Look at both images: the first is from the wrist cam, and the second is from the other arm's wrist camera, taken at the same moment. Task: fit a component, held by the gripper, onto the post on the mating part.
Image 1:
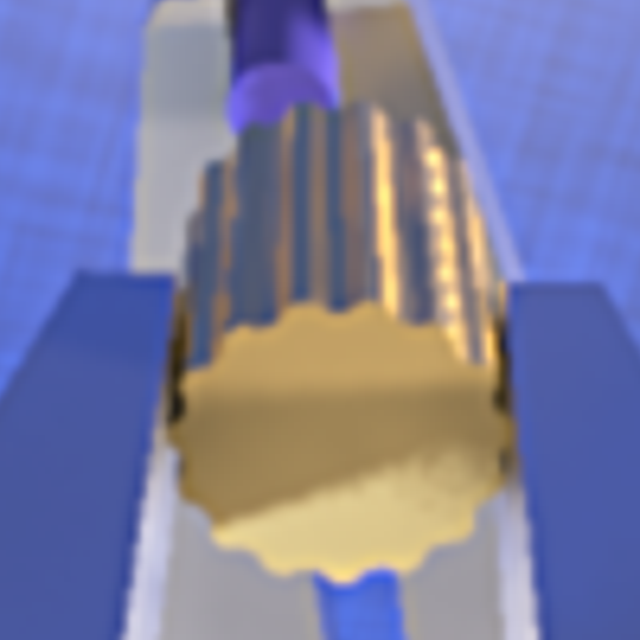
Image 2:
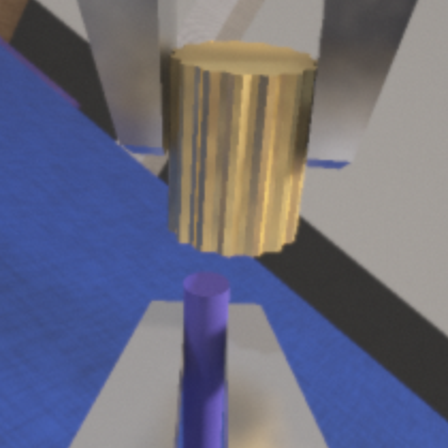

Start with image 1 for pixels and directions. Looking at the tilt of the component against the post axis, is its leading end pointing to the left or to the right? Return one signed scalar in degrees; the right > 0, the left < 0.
-1

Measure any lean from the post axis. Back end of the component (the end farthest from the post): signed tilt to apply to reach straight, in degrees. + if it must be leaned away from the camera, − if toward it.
2°
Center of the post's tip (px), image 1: (281, 111)
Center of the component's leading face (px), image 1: (335, 232)
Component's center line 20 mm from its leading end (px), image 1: (339, 414)
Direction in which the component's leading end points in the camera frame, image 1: [-0.03, -0.56, 0.83]
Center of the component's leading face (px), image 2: (231, 226)
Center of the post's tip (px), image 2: (206, 283)
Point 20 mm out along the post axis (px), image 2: (210, 162)
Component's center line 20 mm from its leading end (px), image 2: (242, 83)
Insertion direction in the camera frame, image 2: [-0.03, 0.80, 0.60]
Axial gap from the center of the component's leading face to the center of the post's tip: 12 mm
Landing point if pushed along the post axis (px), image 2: (228, 293)
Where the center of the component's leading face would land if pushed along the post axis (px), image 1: (336, 141)
